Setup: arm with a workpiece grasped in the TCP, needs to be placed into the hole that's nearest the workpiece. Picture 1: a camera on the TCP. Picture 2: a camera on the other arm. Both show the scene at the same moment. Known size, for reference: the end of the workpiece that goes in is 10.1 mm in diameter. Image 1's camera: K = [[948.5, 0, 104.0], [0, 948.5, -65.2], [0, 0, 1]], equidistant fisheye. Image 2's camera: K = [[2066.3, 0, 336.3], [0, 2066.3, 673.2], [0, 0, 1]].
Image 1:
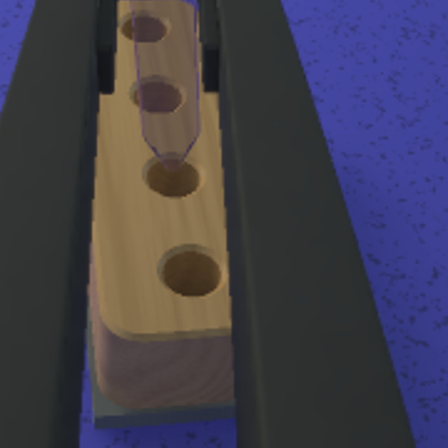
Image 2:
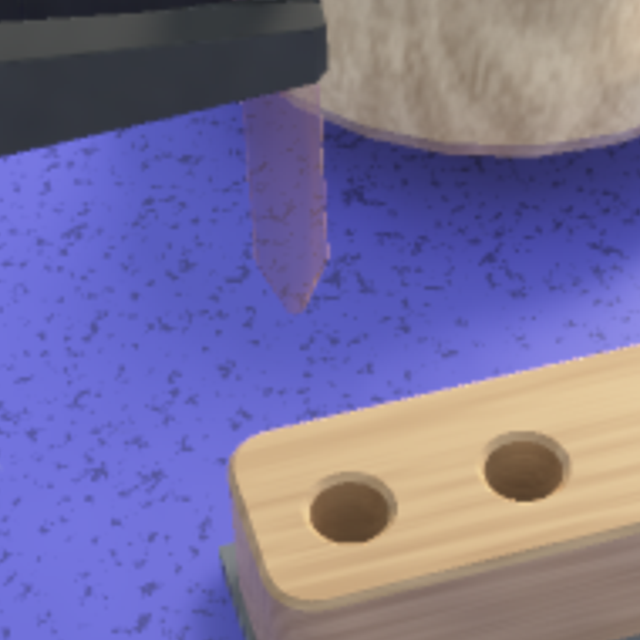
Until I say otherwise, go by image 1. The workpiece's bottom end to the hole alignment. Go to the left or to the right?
right
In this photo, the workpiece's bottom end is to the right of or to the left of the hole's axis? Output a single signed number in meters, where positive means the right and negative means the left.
-0.0062
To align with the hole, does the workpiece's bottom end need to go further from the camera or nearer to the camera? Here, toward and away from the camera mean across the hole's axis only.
further
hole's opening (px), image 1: (192, 270)
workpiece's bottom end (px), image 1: (172, 166)
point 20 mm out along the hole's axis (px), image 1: (201, 208)
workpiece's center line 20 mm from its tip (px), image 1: (168, 81)
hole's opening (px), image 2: (349, 508)
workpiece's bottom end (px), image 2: (295, 308)
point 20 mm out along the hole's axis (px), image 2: (346, 421)
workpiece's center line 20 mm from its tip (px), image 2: (287, 191)
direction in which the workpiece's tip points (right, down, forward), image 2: [0.04, 0.65, 0.76]
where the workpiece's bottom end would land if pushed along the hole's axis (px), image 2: (305, 479)
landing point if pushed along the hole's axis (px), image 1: (159, 291)
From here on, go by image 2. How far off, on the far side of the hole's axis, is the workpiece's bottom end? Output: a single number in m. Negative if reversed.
0.0062
